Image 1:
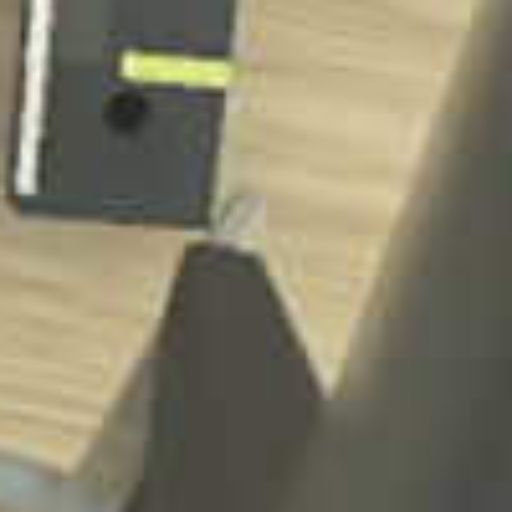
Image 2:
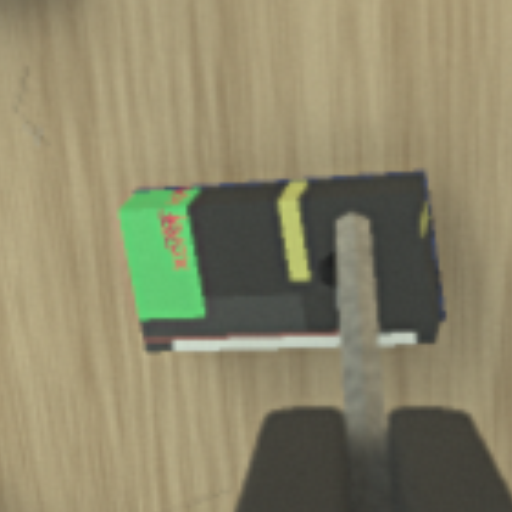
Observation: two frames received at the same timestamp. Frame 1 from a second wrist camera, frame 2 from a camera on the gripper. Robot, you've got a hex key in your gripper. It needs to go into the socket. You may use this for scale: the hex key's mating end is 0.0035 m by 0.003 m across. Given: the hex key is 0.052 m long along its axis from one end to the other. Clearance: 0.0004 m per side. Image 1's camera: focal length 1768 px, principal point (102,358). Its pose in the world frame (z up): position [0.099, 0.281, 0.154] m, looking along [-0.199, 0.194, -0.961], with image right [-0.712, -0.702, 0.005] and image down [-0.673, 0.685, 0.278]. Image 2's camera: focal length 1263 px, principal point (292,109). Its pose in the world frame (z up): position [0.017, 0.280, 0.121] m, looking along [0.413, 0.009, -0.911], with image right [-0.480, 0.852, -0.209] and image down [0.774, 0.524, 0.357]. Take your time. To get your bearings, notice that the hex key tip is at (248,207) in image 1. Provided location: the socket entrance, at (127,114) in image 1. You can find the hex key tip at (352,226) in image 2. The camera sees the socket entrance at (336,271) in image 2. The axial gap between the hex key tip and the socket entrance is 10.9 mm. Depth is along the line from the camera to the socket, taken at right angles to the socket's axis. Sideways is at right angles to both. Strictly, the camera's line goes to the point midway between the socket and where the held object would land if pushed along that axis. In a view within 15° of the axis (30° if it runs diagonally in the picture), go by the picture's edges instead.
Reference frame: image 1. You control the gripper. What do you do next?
Swing the hex key's tail end 19 deg right and 8 deg up in the image, pivoting on its leading end. Turn it 10 deg counterclockwise, as seen from its tail end. Shift the hex key 9 mm left and 6 mm up in the image. Then guide it straight in.
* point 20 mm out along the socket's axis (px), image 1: (151,156)
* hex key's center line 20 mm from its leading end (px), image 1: (197,303)
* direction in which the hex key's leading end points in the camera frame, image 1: [0.25, -0.40, 0.88]
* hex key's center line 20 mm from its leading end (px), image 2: (362,383)
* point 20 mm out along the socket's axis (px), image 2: (294,363)
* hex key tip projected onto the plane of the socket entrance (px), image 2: (371,185)
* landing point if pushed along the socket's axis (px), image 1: (228,181)
